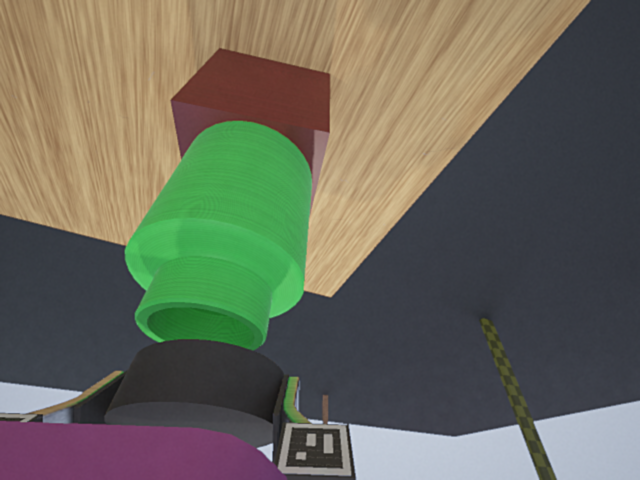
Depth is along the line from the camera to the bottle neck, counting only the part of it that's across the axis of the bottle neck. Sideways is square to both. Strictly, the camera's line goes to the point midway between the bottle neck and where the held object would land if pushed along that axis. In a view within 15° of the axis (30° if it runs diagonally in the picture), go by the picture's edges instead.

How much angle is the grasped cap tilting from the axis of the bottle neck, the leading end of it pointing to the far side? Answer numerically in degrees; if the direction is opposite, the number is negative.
5

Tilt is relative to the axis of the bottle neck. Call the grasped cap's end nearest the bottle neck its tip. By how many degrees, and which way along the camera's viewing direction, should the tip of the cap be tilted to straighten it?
5° toward the camera

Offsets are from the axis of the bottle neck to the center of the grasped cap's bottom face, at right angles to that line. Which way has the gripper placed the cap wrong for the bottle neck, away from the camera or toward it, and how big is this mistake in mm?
Away from the camera, 2.3 mm.

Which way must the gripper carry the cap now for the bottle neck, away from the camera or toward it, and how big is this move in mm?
Toward the camera, 2.3 mm.

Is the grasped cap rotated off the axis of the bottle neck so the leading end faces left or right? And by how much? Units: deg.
right, 1 degree
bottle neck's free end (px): (202, 333)
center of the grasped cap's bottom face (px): (212, 375)
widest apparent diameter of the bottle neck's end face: 128 px
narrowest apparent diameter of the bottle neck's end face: 50 px
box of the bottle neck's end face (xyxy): [137, 302, 262, 355]
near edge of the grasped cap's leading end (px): (224, 341)
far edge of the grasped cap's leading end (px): (203, 399)
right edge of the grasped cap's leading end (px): (282, 386)
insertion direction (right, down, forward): [0.03, -0.74, 0.68]
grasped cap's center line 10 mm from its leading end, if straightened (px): (204, 405)
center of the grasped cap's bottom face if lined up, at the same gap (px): (190, 370)
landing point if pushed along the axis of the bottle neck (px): (222, 338)
